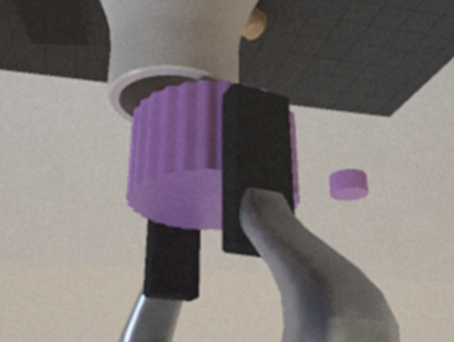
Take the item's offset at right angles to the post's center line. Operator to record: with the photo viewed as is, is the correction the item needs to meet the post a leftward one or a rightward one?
Leftward

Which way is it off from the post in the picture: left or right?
Right

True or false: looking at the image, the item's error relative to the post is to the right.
True

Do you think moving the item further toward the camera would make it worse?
No
